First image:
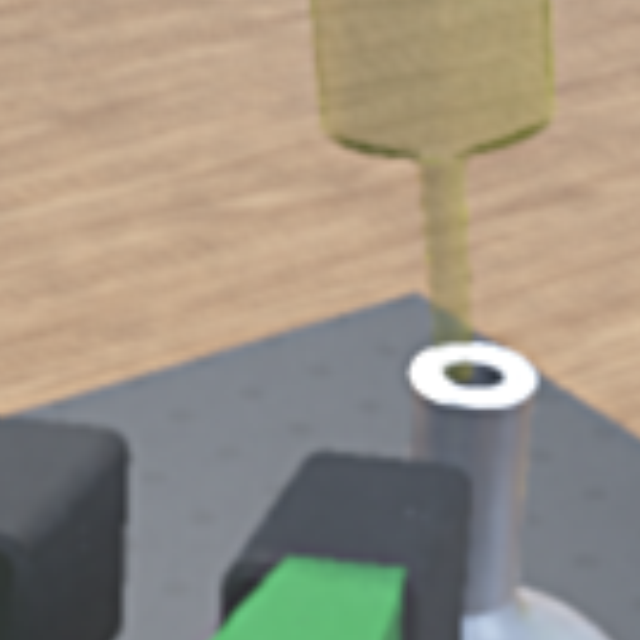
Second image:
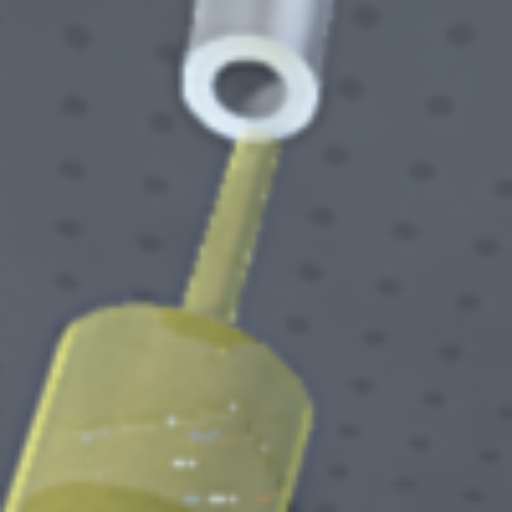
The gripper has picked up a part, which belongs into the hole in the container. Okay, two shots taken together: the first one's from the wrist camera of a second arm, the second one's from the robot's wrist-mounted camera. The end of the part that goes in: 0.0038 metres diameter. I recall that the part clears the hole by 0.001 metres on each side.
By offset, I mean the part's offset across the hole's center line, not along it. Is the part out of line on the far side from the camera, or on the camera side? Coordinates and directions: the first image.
On the camera side, 3.1 mm.
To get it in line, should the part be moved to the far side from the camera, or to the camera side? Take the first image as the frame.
To the far side from the camera, 3.1 mm.
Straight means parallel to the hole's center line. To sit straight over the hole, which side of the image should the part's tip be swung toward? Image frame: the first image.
Left
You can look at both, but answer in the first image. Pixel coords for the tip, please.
[455, 374]
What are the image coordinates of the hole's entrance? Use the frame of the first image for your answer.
[474, 375]
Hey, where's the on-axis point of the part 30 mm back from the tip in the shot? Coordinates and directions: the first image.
[432, 24]
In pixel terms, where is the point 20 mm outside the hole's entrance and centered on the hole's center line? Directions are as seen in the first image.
[490, 153]
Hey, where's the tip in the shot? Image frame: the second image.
[260, 141]
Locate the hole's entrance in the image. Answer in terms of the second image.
[249, 89]
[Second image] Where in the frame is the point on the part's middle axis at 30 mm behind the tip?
[158, 477]
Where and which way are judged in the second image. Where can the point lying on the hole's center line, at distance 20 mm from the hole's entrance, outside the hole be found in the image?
[212, 303]
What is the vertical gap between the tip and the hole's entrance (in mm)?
1.6 mm
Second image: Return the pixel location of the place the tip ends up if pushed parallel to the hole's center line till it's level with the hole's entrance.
[262, 125]
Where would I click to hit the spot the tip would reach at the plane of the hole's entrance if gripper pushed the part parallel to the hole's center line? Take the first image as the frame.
[454, 392]
